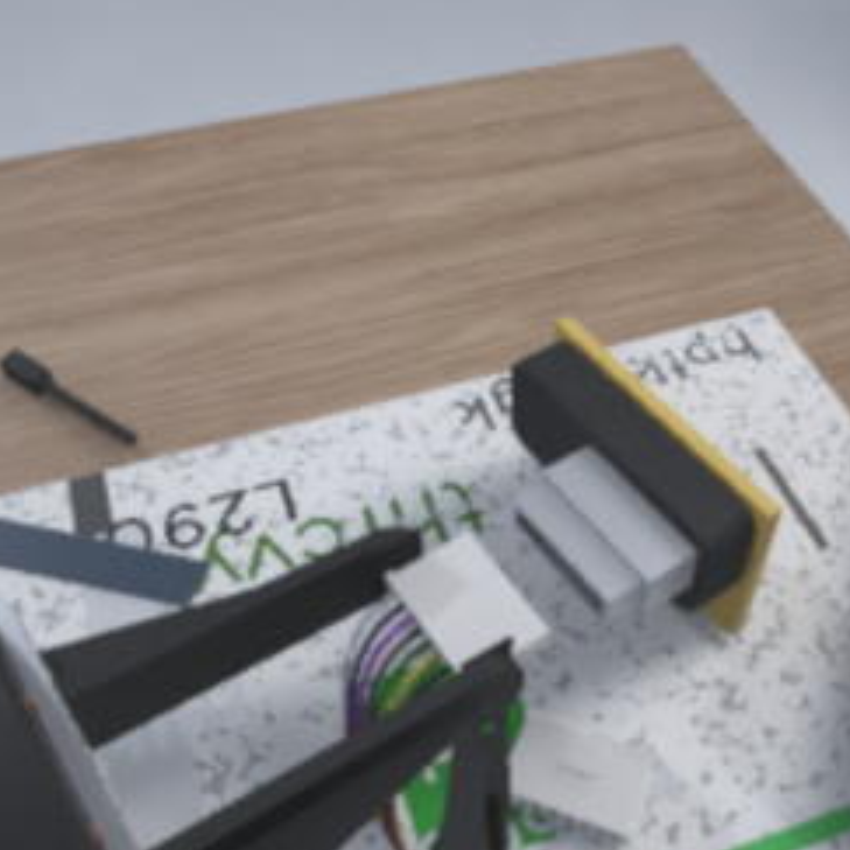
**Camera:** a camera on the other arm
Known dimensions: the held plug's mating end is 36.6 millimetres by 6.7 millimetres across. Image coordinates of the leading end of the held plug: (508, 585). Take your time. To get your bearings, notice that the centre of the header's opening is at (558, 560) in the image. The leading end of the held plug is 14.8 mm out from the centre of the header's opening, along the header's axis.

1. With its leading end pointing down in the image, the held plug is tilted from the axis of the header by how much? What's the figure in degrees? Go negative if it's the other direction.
-1
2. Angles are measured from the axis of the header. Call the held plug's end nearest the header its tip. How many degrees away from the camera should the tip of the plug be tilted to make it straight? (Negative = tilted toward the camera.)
3°
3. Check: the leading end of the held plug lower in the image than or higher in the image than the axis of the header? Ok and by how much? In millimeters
1 mm higher
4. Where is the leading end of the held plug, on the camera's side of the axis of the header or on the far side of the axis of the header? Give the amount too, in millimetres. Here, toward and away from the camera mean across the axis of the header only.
Can't tell exactly from this view: somewhere between 3 mm to the camera's side and 7 mm to the far side. A closer look or another angle would help.
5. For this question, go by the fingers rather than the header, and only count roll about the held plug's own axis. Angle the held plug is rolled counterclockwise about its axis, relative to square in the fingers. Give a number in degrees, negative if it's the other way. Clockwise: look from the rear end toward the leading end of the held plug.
-3
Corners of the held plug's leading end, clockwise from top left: (467, 530), (550, 631), (550, 643), (468, 544)
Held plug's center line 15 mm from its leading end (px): (459, 615)
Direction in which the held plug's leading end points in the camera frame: [0.81, -0.48, 0.33]
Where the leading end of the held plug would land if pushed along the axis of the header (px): (554, 559)
